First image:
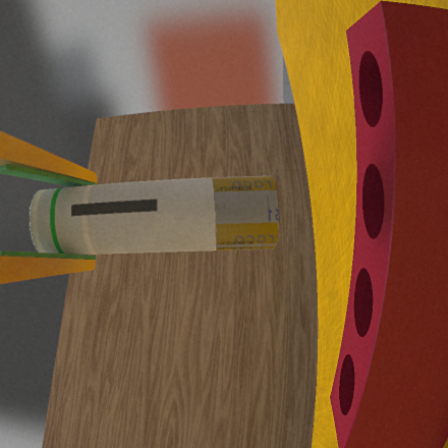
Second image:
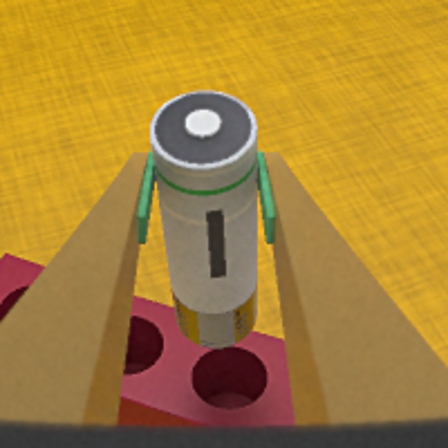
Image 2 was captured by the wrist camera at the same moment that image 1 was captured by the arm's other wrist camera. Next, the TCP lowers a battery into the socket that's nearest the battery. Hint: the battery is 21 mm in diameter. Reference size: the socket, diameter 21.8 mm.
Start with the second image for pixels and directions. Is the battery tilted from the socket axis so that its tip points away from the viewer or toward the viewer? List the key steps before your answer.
If it were straight, the battery would be seen about 37° from end-on
It's seen about 31° from end-on
Its rear end leans 37 - 31 = 6° toward the viewer, so its tip points away from the viewer
=> away
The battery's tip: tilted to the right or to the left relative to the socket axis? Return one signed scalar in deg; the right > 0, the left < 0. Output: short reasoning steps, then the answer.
Tip at (216, 313)
50 mm back along its center line: (207, 191)
If it were straight, that would be at (214, 173)
The difference has a component of 7.0 px to the left
At about 4.69 px/mm, that's 7.0 / 4.69 = 1.5 mm
Its rear end leans asin(1.5 / 50) = 2° that way, so its tip points to the right
=> 2
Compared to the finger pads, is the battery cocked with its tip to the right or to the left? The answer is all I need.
right
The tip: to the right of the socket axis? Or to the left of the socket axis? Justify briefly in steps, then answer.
Tip at (216, 313), socket at (229, 377)
Gap along the axis ≈ 31.0 mm
Pushed straight in, it lands at (217, 378)
Its miss has a component of 12.5 px to the left
Scale that way ≈ 3.53 px/mm
Offset = 12.5 / 3.53 = 3.5 mm
=> left
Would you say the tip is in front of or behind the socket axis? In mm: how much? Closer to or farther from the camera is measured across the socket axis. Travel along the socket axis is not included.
0.3 mm in front
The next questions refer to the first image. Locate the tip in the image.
(272, 212)
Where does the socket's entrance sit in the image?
(372, 201)
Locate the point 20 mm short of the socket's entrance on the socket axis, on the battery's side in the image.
(308, 200)
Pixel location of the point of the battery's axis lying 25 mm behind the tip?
(187, 215)
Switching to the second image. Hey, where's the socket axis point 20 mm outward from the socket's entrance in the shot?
(229, 336)
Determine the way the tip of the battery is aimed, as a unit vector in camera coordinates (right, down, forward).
[0.05, 0.73, 0.68]
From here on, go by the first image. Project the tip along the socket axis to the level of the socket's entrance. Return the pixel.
(373, 213)
